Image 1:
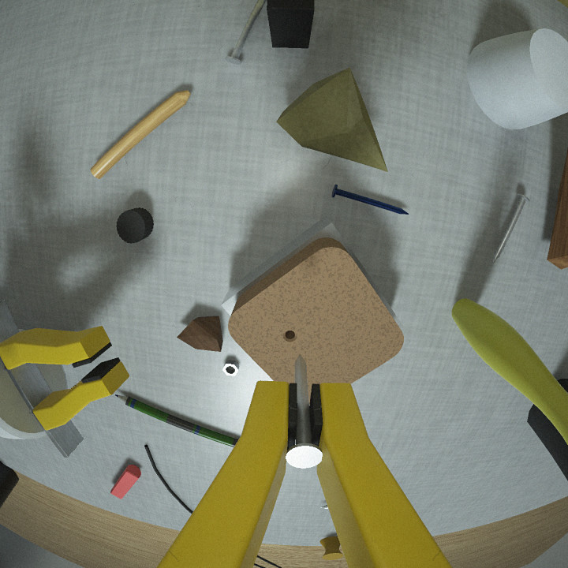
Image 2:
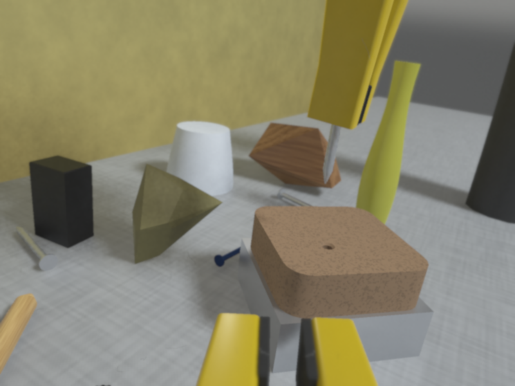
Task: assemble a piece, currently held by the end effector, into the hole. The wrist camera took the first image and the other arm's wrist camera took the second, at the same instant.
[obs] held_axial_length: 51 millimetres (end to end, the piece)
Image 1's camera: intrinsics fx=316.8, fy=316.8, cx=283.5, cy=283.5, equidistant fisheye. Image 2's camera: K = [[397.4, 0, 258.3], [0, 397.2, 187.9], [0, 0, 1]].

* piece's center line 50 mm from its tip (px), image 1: [304, 454]
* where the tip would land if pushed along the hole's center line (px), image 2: [314, 238]
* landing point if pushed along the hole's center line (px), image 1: [298, 322]
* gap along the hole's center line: 27.9 mm
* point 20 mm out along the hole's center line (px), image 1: [290, 358]
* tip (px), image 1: [299, 354]
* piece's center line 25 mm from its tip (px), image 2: [335, 129]
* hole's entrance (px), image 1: [290, 335]
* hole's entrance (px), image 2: [327, 245]
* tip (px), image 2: [325, 183]
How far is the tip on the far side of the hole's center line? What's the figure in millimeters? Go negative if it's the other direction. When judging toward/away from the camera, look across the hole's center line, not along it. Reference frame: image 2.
4.9
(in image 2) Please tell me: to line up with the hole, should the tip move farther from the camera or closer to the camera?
closer
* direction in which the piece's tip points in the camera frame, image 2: [-0.12, 0.93, 0.35]
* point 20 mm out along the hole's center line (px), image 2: [335, 206]
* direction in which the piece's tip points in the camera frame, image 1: [0.02, -0.34, 0.94]
